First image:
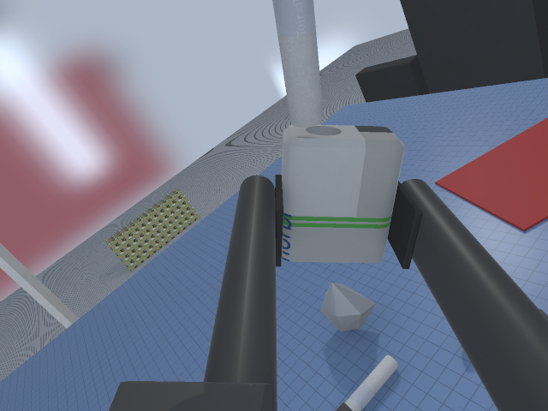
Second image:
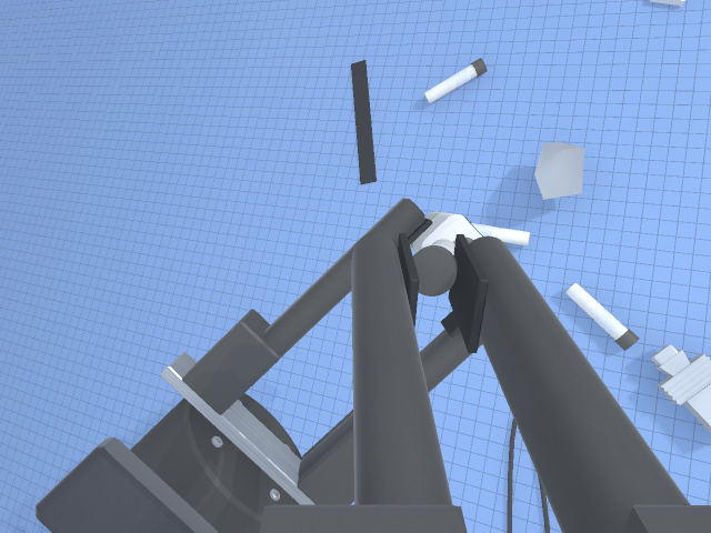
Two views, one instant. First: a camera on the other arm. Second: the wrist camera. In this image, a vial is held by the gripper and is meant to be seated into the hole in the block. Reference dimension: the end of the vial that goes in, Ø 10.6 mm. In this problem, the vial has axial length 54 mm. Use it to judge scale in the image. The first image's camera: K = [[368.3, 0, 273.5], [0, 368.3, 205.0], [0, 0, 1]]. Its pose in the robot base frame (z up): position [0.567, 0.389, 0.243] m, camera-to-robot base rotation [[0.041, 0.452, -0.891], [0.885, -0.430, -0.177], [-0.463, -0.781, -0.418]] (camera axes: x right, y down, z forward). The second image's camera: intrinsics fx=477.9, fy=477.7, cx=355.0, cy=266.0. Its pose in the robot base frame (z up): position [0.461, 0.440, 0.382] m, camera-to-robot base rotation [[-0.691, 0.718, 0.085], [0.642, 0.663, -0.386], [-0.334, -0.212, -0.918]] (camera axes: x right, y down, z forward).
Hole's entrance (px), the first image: [323, 130]
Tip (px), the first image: [307, 120]
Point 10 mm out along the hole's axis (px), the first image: [326, 100]
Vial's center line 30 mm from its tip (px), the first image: [295, 18]
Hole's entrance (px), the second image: [463, 252]
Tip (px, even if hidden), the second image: [443, 253]
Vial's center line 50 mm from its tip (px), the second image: [432, 270]
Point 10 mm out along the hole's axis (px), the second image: [470, 255]
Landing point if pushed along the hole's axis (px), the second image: [440, 251]
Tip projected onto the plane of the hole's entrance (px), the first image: [306, 135]
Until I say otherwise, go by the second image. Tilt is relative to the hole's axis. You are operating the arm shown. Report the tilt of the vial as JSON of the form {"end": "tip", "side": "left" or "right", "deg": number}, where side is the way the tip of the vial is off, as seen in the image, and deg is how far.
{"end": "tip", "side": "right", "deg": 15}
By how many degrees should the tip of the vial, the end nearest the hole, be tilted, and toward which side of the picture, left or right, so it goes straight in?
15° to the left
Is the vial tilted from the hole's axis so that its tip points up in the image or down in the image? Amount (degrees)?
Down, 1 deg
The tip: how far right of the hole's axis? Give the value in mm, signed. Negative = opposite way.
-8.7
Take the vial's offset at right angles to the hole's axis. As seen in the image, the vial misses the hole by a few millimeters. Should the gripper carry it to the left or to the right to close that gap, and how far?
To the right, 8.7 mm
